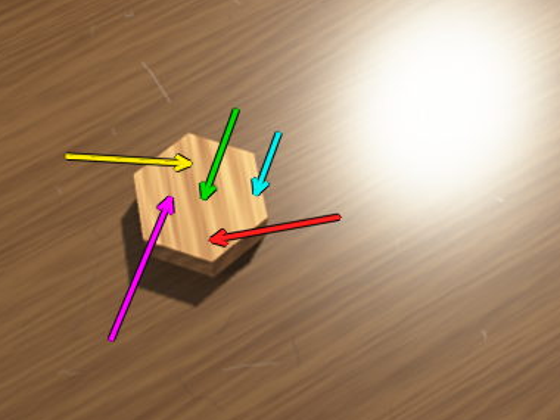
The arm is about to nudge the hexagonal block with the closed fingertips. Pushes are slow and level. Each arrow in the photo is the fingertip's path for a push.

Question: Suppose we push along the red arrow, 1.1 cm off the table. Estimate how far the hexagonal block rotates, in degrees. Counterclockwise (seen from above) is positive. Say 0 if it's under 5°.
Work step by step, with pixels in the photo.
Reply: The push goes from (338, 217) to (212, 239).
In the photo, it goes mostly left.
The center of mass is at (201, 204).
The push's line passes below the center of mass.
Pushing left, below the center of mass, turns it clockwise.
Answer: -44
